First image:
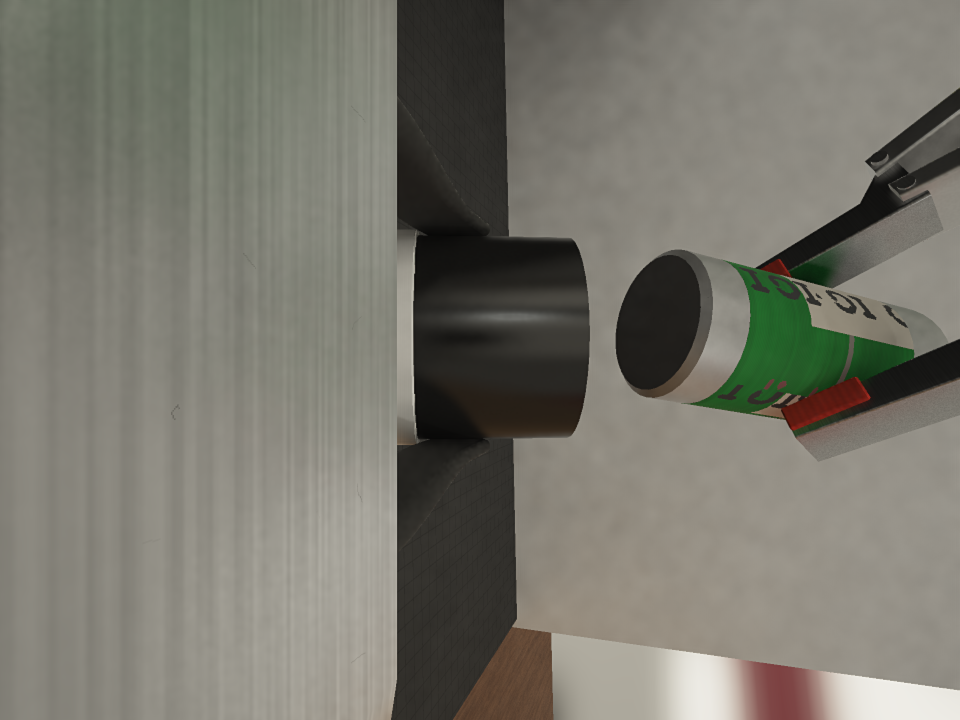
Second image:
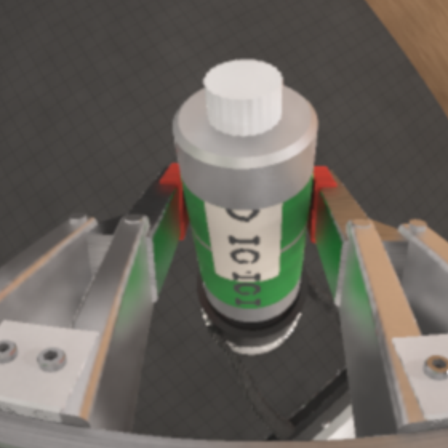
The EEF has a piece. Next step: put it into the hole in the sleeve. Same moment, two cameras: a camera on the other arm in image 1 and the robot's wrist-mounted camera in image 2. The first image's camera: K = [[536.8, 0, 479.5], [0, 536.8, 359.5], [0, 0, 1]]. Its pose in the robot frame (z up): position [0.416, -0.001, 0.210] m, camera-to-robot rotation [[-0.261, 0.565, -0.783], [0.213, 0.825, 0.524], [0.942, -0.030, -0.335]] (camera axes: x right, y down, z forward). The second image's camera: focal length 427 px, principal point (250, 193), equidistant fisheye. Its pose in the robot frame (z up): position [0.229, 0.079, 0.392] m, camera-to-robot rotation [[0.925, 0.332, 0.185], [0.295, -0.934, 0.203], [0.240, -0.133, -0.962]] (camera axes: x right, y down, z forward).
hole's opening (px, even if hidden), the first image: (563, 338)
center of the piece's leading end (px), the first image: (653, 322)
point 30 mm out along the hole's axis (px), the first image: (664, 338)
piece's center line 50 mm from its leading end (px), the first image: (788, 351)
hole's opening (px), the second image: (252, 282)
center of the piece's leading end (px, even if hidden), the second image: (251, 281)
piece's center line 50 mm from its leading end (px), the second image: (248, 207)
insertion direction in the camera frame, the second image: [-0.01, 0.46, 0.89]
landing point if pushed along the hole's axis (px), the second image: (251, 294)
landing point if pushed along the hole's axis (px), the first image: (566, 322)
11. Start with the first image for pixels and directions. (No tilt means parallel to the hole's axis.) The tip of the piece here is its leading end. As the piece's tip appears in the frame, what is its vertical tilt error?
Tip tilted up
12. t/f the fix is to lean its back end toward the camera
true
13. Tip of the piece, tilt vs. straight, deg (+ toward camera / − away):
13.1°
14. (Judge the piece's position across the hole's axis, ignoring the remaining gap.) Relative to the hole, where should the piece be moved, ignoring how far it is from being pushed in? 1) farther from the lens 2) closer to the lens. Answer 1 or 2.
1
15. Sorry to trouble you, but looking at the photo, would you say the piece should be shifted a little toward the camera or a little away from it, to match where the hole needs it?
away
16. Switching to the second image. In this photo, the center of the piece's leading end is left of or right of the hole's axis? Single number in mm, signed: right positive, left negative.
-1
